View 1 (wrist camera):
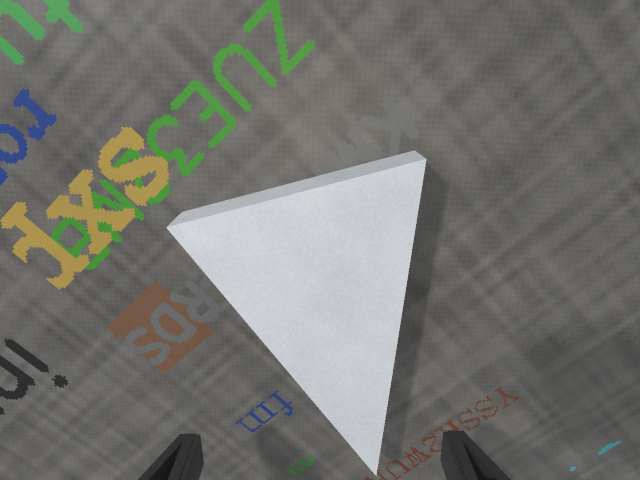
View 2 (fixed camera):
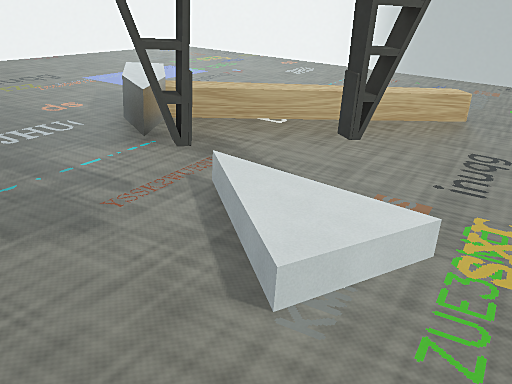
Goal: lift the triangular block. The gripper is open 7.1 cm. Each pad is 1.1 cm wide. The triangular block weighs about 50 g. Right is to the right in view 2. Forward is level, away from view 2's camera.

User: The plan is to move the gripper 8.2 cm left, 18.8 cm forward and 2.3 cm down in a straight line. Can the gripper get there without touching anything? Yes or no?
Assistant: No
